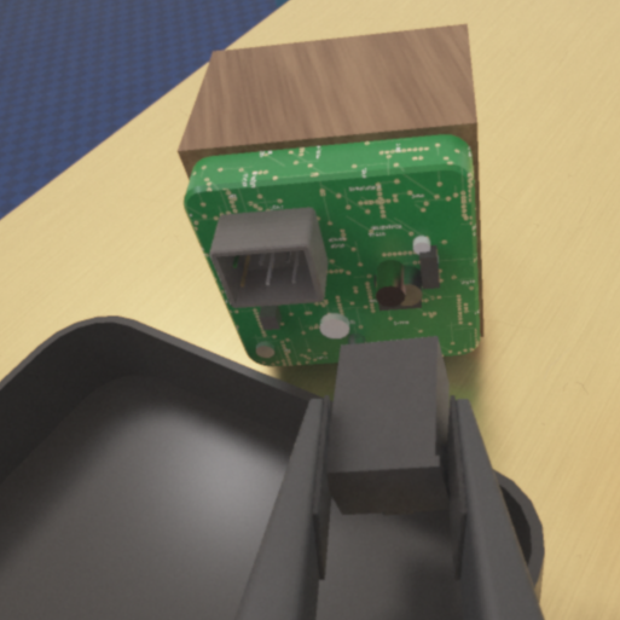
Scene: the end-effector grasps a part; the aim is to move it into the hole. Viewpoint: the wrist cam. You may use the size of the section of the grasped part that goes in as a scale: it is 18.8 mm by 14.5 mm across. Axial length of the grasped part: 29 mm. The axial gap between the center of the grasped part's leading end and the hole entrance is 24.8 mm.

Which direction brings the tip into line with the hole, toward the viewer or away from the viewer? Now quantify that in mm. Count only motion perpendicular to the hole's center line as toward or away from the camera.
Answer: Away, 5 mm
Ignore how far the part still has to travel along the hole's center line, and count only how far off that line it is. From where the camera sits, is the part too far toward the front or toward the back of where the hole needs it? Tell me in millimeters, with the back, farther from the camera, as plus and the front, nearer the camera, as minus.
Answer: -5 mm
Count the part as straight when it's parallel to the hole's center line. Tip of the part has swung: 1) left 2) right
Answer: 2
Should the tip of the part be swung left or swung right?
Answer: It should be swung left.
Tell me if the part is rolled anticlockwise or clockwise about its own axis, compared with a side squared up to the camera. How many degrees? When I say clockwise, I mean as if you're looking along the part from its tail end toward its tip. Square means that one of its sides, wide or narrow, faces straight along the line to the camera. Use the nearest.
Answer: Anticlockwise, 14°
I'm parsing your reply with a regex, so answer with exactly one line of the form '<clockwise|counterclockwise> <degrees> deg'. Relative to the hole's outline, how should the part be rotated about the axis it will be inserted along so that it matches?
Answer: clockwise 5 deg
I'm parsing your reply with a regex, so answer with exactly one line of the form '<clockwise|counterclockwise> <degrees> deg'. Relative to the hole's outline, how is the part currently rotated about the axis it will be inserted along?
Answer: counterclockwise 5 deg
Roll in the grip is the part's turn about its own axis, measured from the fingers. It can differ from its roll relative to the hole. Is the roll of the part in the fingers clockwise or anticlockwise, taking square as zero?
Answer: Anticlockwise
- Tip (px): [396, 363]
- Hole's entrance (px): [268, 278]
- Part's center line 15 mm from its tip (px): [392, 426]
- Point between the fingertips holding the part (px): [389, 429]
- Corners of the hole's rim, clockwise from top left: [216, 256], [303, 250], [317, 299], [235, 304]
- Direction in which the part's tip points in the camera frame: [0.06, -0.77, 0.64]
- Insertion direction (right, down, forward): [0.02, -0.77, 0.64]
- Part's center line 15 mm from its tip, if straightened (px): [395, 426]
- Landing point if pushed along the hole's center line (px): [398, 276]
